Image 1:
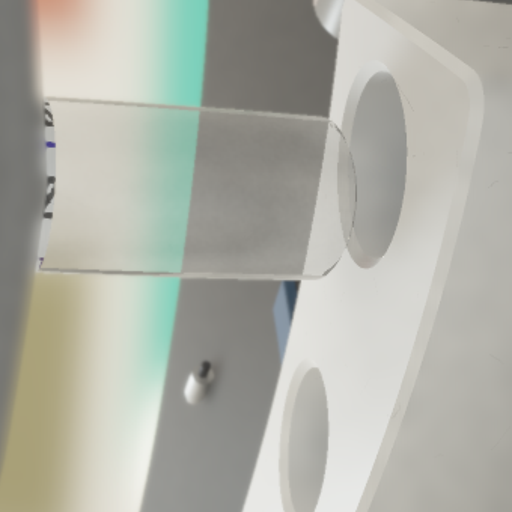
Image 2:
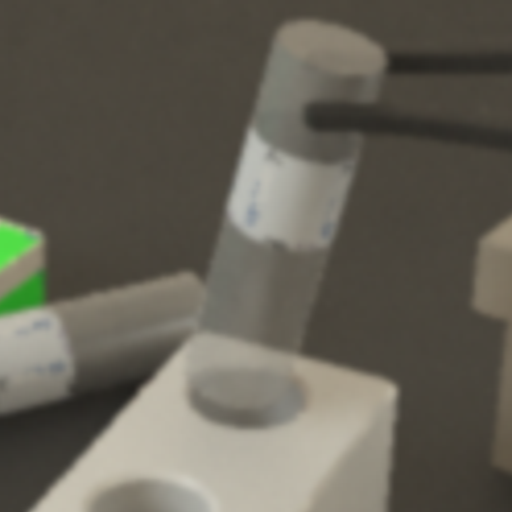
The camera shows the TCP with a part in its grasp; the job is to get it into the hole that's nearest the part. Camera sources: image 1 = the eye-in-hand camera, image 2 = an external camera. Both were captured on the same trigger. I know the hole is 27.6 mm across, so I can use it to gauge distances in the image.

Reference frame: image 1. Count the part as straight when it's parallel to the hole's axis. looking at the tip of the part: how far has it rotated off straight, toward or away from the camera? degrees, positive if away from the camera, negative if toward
+12°
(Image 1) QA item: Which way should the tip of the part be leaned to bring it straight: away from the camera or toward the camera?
The tip should be leaned 12° toward the camera.
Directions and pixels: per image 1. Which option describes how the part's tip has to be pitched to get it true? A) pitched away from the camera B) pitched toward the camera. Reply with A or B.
B
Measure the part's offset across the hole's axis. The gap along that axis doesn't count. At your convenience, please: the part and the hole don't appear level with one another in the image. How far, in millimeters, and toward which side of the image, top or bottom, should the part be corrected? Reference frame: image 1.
Toward the top, 5.4 mm
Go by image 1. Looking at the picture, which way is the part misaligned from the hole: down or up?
Down
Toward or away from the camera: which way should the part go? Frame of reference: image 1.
Toward the camera
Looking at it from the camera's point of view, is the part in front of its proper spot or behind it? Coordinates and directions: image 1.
behind
